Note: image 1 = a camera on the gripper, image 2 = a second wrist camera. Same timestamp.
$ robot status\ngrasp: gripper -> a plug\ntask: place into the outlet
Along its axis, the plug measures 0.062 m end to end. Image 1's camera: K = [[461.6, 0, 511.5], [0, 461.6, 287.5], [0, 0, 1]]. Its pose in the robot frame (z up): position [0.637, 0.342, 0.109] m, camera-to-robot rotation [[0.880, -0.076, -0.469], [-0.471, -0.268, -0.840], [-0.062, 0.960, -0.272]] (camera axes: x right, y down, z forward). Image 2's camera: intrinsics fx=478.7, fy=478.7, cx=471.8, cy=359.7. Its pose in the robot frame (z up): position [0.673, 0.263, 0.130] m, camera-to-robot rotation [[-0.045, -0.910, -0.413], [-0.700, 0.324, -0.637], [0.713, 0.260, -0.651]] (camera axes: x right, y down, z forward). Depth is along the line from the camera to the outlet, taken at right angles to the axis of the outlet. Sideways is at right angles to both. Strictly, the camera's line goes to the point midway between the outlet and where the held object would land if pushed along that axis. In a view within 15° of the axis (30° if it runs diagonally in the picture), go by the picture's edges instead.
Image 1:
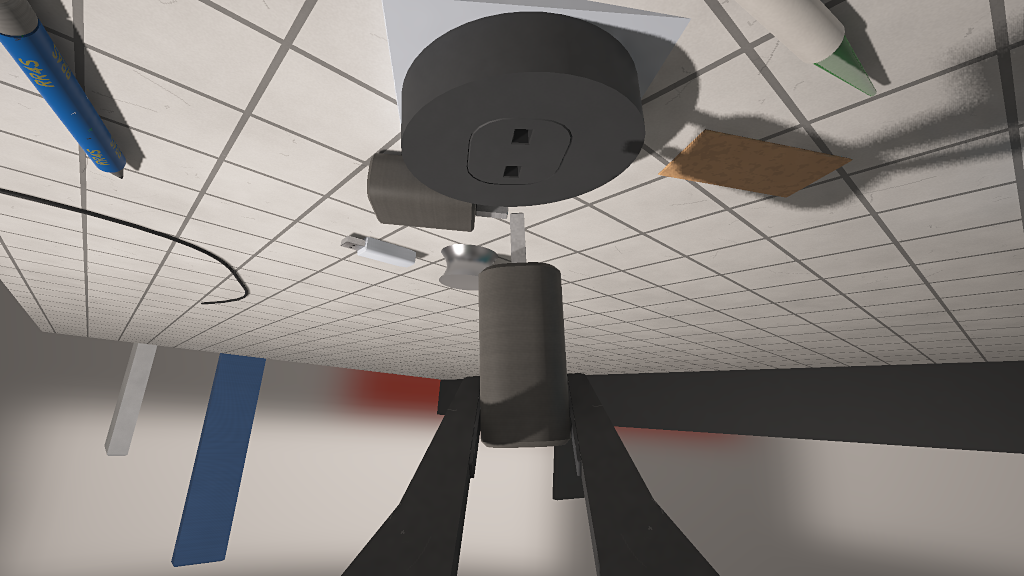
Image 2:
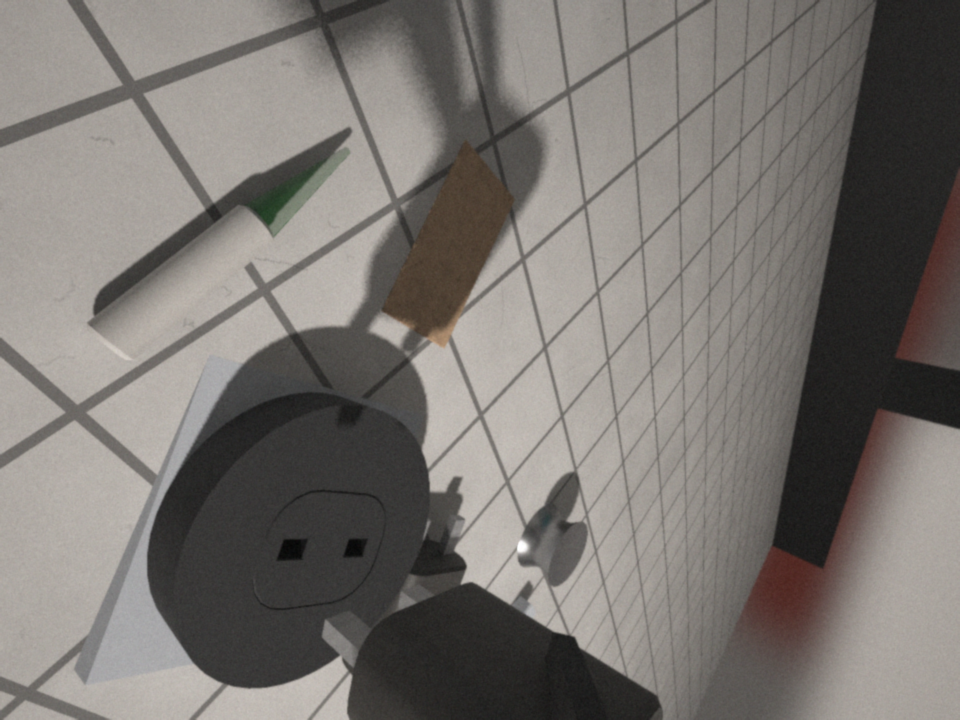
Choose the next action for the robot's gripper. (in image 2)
Roll the plug 10.7 degrees clockwise, as seen from its tail end. Shift the plug 0.0045 m toward the top of the picture and 0.0039 m to the far side. Then push it straight in.
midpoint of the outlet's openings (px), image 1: (517, 155)
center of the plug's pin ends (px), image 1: (518, 230)
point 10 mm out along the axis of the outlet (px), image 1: (518, 182)
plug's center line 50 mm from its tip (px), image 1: (524, 396)
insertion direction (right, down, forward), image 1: [-0.05, -0.97, 0.26]
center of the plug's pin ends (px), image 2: (373, 607)
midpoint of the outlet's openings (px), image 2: (327, 548)
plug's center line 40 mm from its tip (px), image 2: (506, 714)
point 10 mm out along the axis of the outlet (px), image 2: (347, 563)
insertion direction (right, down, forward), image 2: [-0.75, -0.15, 0.64]
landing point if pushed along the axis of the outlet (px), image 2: (308, 556)
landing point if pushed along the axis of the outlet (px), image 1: (513, 146)
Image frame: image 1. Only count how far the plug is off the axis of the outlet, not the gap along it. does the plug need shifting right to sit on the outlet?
yes
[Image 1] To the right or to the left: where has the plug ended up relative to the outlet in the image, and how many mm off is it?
To the left, 1.1 mm
